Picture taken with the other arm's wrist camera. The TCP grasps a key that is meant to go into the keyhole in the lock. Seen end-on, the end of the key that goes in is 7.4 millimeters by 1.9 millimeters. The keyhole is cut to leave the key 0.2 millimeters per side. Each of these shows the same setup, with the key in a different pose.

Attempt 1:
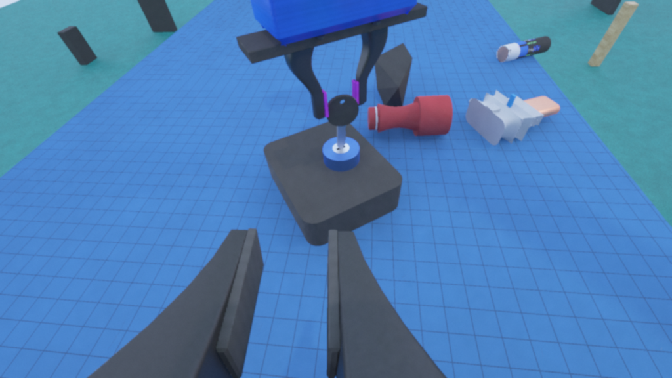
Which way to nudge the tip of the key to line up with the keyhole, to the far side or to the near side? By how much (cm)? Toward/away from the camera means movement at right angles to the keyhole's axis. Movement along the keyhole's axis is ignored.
Far side, 0.11 cm

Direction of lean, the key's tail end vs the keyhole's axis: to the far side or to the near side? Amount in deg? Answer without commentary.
Far side, 1°
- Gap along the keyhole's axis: 0.02 cm

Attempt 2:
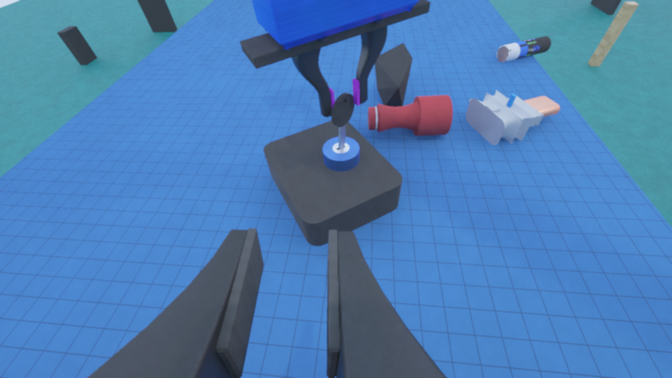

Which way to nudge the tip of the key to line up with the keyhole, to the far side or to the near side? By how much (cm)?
Far side, 0.17 cm

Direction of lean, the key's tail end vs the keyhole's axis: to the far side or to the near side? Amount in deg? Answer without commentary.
Far side, 4°
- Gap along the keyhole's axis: 0.03 cm

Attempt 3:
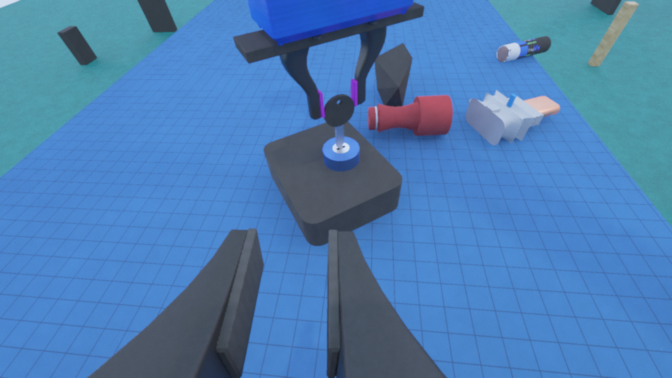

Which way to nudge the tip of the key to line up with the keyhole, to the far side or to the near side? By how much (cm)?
0.00 cm

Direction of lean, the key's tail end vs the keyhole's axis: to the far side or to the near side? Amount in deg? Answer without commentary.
0°
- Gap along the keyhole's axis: 0.01 cm
